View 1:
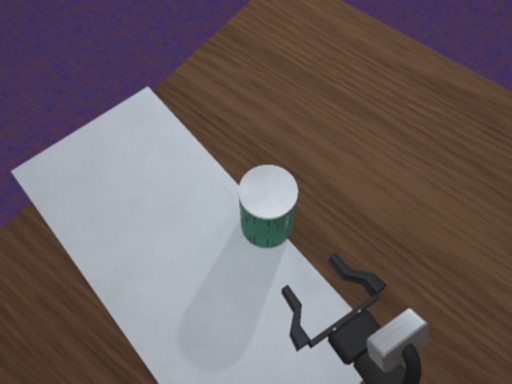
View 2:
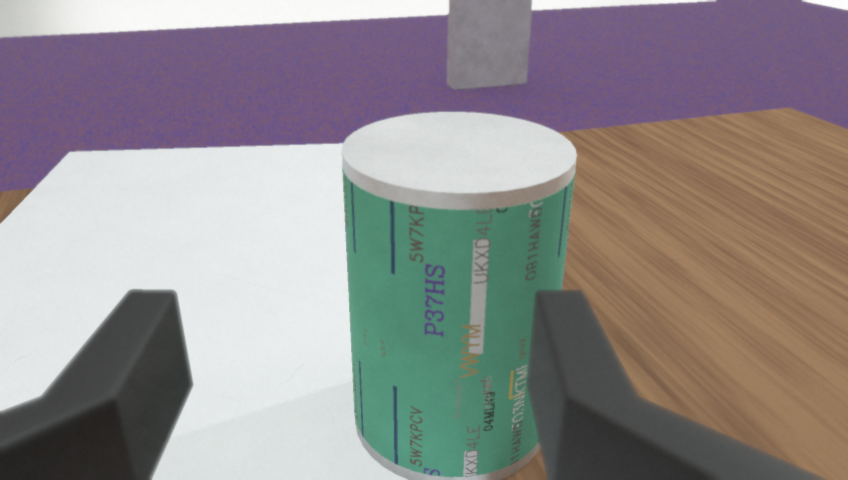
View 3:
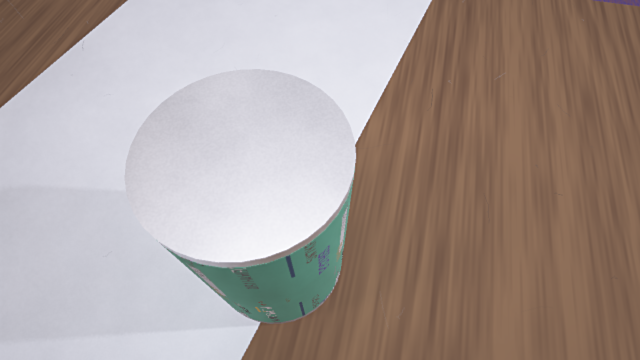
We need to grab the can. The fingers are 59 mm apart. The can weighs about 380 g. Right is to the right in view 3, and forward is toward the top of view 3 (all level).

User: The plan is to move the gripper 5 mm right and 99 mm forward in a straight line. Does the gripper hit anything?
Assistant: No
